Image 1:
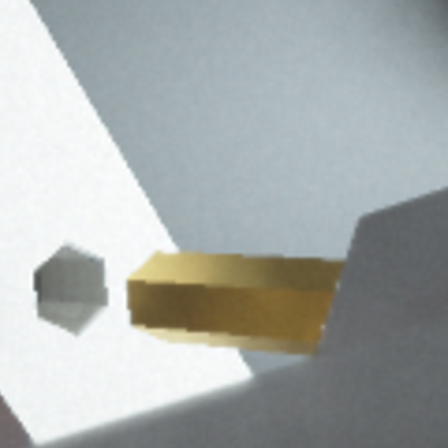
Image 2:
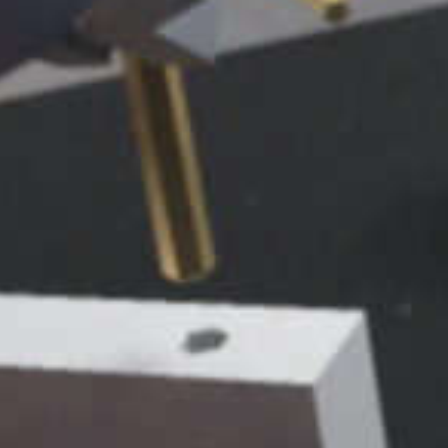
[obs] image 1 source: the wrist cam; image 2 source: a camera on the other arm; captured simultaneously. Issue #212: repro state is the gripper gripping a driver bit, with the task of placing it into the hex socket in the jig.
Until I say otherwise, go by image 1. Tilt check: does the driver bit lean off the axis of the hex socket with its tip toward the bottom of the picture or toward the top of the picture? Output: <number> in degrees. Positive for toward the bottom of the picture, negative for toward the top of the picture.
0
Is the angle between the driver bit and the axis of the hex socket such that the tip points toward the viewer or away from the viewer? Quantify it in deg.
0°
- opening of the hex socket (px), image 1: (71,289)
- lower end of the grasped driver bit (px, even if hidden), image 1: (156,296)
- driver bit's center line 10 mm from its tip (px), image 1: (242,302)
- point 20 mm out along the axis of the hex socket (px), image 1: (236,302)
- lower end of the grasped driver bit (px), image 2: (189,271)
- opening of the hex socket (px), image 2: (202,340)
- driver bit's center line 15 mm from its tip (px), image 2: (170,172)
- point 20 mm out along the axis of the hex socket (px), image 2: (178,211)
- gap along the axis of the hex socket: 11 mm
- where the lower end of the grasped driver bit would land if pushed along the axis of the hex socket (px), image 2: (202,340)
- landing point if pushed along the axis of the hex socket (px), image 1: (71,289)
